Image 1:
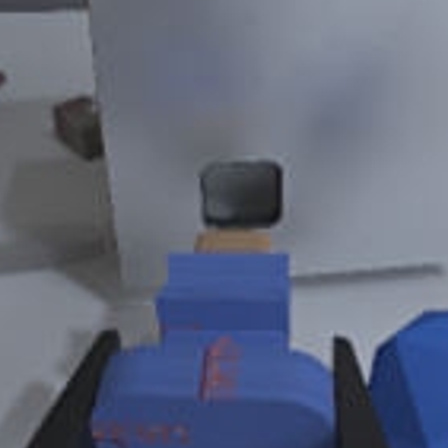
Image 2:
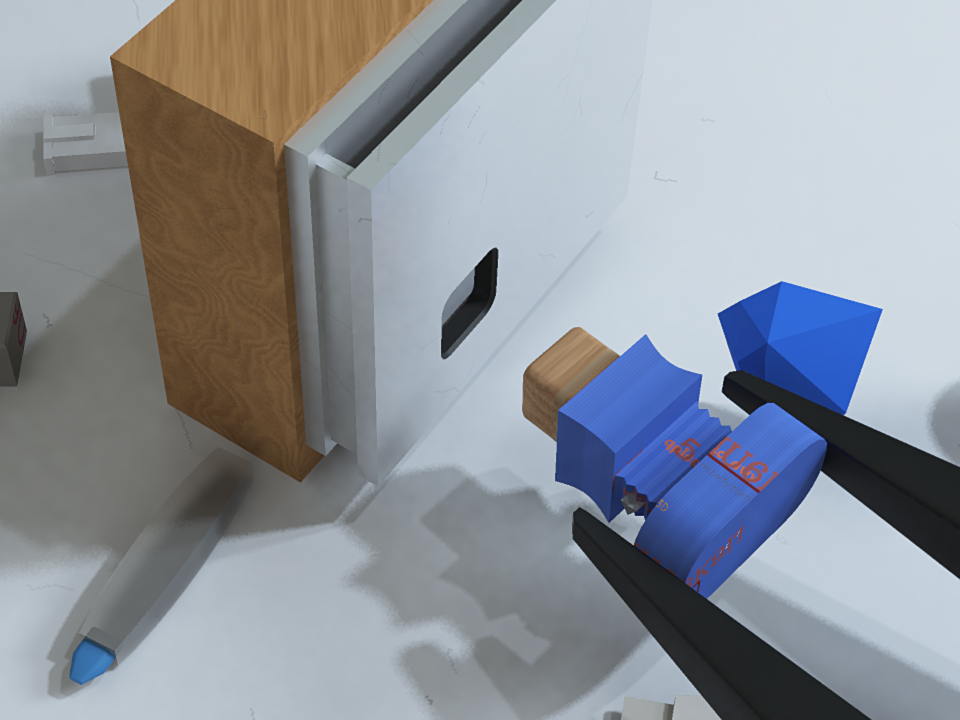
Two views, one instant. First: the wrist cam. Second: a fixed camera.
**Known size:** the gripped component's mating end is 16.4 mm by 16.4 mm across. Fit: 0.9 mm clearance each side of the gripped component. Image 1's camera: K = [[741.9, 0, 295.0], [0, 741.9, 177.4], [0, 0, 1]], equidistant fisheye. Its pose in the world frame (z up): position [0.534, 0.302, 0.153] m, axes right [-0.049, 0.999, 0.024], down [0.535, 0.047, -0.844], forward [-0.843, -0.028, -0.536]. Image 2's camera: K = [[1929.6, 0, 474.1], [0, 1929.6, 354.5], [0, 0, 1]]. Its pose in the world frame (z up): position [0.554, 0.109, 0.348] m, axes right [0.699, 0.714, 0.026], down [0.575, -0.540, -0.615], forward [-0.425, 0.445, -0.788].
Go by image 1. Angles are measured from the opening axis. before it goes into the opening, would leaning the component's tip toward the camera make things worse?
no
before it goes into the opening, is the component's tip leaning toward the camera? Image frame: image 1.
no
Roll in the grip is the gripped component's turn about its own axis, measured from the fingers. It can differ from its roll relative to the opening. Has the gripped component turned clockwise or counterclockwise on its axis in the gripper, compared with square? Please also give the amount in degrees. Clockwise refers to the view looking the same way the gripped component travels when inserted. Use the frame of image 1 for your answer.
Counterclockwise, 1 degree
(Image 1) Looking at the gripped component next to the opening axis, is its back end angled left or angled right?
Left
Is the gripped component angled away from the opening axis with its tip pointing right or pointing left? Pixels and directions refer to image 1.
Right
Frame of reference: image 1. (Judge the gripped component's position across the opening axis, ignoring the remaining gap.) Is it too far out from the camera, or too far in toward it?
Too far out from the camera, 2 mm.
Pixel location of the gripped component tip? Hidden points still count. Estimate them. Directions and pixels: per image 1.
(235, 259)
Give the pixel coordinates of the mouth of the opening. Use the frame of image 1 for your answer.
(242, 197)
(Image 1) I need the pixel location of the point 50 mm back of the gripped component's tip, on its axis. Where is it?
(212, 438)
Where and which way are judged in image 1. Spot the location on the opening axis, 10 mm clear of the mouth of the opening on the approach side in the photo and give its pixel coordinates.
(246, 221)
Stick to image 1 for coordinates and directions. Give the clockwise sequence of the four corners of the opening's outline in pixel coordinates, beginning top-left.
(203, 167), (279, 162), (278, 224), (206, 229)
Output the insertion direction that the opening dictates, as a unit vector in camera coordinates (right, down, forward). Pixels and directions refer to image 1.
[-0.15, -0.53, 0.83]
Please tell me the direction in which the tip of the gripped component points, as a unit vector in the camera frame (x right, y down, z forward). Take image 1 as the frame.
[0.02, -0.52, 0.85]
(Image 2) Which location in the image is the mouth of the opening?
(469, 303)
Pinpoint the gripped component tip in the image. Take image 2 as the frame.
(549, 370)
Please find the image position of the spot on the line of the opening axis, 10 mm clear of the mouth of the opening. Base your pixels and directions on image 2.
(511, 326)
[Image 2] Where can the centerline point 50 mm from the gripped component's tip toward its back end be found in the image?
(750, 521)
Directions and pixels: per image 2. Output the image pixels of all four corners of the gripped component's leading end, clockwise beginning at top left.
(523, 369), (578, 323), (575, 371), (521, 417)
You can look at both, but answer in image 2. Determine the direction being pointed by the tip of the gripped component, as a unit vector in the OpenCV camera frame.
[-0.72, -0.55, 0.42]
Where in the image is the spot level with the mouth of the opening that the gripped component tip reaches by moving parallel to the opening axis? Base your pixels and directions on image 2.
(459, 321)
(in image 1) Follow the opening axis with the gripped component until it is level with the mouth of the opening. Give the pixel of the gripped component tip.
(228, 205)
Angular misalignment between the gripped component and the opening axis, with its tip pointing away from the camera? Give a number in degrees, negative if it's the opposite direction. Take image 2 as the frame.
6
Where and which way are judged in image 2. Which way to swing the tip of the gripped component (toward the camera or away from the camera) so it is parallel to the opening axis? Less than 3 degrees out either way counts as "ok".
Toward
